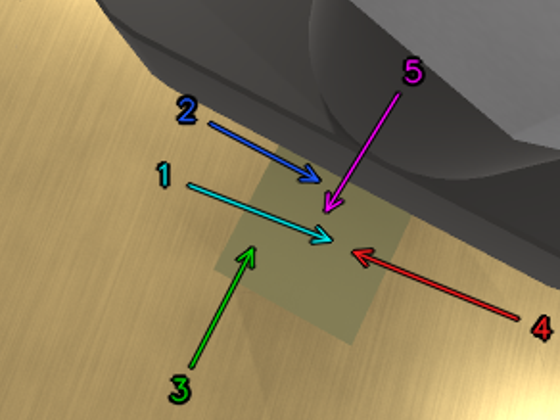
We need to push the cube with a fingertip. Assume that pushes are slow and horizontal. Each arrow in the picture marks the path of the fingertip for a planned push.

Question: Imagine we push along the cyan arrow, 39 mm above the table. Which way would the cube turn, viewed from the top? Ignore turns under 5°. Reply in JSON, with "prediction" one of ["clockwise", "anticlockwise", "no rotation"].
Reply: {"prediction": "no rotation"}
